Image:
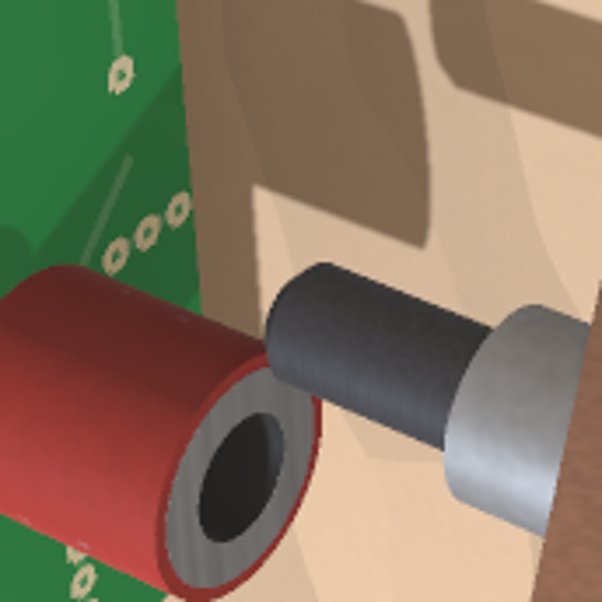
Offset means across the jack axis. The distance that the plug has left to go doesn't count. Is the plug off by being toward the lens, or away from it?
Toward the lens, 3.5 mm.
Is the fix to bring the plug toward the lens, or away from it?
Away from the lens, 3.5 mm.
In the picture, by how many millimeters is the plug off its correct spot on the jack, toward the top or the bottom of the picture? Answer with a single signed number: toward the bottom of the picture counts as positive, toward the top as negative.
-7.2 mm
